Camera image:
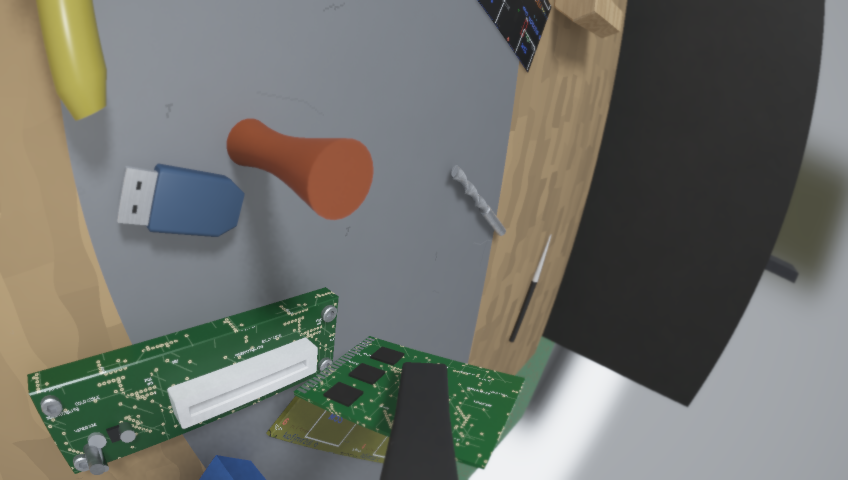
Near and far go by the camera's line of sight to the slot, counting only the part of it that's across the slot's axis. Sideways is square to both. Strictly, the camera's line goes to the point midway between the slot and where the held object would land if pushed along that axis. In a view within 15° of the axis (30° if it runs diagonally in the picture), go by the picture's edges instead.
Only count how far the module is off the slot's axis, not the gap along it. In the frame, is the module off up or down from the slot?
up
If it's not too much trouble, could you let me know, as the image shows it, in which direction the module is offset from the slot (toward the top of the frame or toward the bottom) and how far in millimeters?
Toward the top of the frame, 27.9 mm
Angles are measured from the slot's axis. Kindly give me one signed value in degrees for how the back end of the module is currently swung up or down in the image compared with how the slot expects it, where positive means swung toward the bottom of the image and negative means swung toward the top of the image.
-16°
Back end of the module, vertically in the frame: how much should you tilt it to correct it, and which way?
16°, down
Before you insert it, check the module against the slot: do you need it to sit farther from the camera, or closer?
Closer
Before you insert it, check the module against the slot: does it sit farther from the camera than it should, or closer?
Farther
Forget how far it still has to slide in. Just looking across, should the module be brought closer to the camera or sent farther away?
closer
